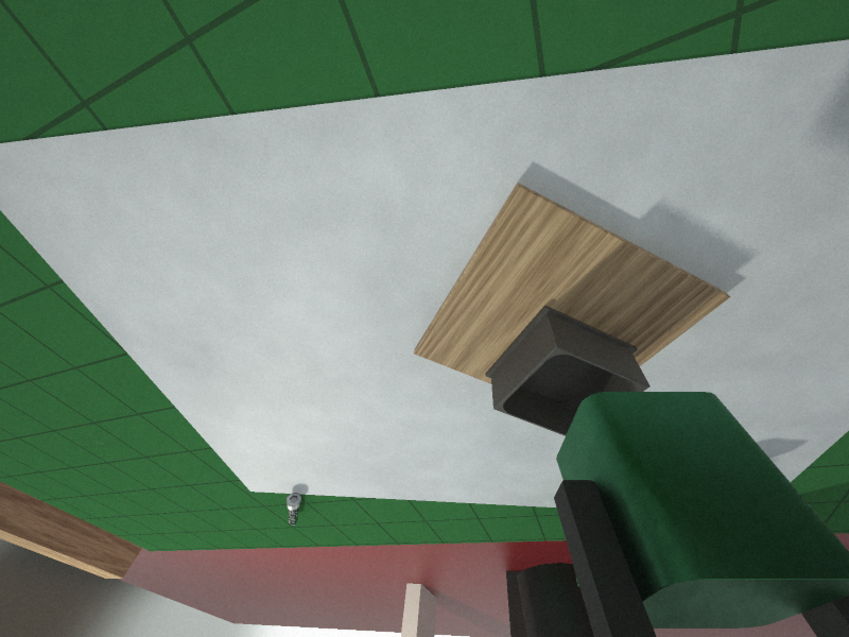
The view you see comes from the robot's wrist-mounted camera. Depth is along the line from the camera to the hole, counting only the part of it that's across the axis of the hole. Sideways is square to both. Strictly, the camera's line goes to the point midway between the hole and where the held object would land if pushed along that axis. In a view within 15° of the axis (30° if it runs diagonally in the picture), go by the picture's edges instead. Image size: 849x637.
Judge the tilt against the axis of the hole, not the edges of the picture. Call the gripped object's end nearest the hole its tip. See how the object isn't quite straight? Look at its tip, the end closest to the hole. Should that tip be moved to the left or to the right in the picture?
Right

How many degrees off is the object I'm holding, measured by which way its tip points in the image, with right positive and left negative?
-5°

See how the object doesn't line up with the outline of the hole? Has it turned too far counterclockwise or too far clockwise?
counterclockwise

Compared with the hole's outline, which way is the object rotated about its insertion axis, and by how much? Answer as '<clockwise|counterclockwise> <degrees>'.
counterclockwise 24

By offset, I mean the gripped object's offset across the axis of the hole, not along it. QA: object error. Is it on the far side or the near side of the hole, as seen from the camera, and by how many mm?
Near side, 13 mm

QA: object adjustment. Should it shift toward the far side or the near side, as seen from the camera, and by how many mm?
Far side, 13 mm

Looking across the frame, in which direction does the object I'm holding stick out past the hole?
To the right.

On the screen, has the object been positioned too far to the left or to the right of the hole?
It has been positioned too far to the right.
